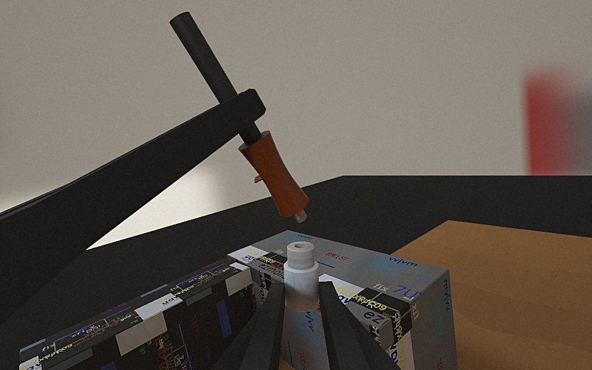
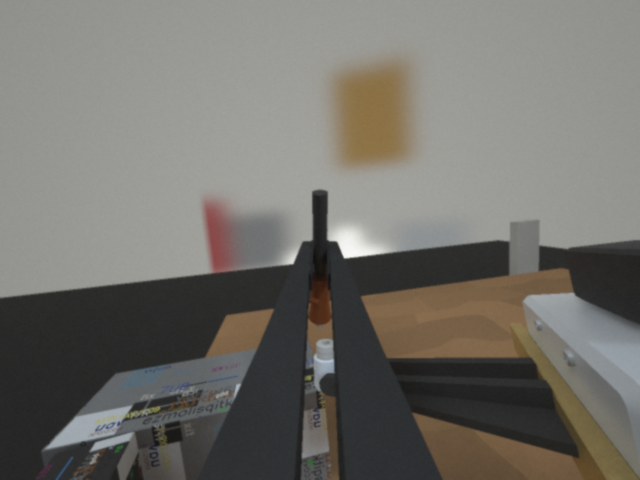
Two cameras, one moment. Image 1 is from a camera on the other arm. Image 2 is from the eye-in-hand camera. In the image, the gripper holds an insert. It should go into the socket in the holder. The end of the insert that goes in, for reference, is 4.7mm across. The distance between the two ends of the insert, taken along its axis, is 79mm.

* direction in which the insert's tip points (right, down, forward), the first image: [0.47, 0.80, 0.38]
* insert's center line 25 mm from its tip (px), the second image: (320, 291)
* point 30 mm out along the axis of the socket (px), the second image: (324, 289)
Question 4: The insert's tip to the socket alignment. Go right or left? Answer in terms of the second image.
right
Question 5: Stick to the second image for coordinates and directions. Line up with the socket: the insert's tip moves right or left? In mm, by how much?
3.1 mm right
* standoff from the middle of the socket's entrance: 9.8 mm
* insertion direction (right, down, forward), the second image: [0.02, 1.00, 0.00]
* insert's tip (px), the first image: (301, 218)
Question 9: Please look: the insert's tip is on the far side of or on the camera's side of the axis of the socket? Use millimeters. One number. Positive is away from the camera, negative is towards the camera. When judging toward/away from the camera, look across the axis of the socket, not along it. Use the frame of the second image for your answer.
2.6
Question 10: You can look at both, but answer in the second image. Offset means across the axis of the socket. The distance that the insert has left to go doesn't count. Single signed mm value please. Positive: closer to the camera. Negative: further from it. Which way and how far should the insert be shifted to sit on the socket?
2.6
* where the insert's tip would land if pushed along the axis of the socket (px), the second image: (320, 340)
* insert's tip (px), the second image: (320, 323)
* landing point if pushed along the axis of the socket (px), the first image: (302, 242)
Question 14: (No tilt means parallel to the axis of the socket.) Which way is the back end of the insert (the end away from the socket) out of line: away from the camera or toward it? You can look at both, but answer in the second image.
Toward it
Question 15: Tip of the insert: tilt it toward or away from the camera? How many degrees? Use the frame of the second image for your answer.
Toward, 30.7°
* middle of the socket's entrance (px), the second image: (325, 342)
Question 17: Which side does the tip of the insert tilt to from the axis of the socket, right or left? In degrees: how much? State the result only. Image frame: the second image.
1.3° left
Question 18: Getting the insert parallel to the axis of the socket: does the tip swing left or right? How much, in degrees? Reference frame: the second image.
1.3° right
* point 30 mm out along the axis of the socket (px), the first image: (298, 169)
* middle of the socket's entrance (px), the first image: (300, 245)
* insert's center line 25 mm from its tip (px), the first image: (270, 167)
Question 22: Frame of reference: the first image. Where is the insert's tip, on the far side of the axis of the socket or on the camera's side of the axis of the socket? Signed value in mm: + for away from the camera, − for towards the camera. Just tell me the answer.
3.9
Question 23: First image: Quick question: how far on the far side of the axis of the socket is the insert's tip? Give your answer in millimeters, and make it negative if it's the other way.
3.9
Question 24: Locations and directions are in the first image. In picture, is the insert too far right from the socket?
Yes
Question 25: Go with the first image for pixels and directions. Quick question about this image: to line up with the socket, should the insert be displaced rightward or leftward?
It should be displaced leftward.
